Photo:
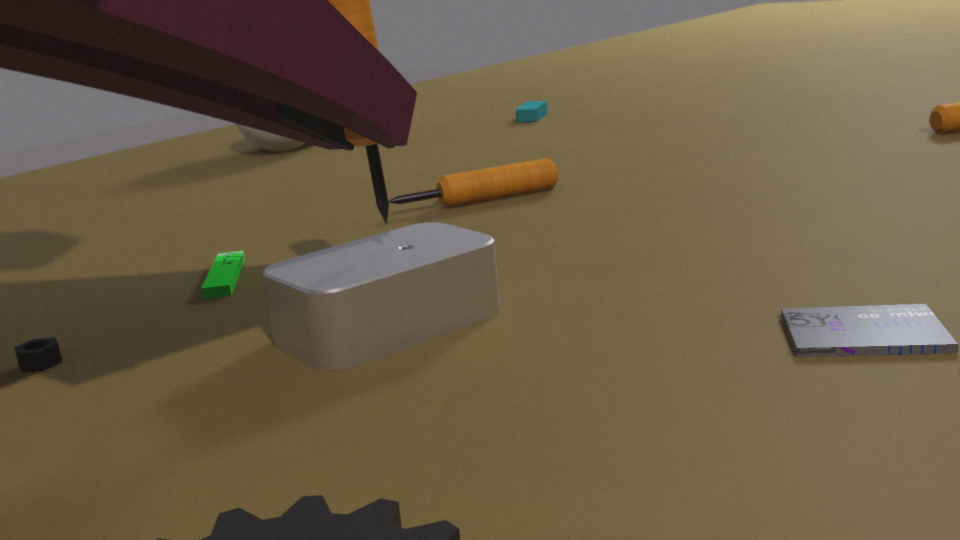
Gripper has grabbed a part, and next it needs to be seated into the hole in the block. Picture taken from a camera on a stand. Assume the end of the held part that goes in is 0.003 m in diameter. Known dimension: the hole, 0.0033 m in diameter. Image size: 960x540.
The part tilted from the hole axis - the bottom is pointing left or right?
Right

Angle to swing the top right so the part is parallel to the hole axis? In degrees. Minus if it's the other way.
4

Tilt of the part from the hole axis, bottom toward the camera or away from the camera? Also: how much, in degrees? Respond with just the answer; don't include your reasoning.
3° toward

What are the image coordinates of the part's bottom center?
[386, 223]

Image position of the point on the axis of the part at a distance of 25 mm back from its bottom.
[367, 122]

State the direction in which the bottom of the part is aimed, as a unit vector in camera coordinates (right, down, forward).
[0.16, 0.95, 0.26]

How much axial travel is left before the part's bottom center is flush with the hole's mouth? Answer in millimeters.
7 mm

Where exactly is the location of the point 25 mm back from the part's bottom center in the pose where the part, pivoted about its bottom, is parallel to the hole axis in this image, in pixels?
[374, 121]

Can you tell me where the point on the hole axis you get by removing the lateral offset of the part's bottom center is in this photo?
[403, 221]

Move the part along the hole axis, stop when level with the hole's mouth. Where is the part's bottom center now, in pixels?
[389, 249]
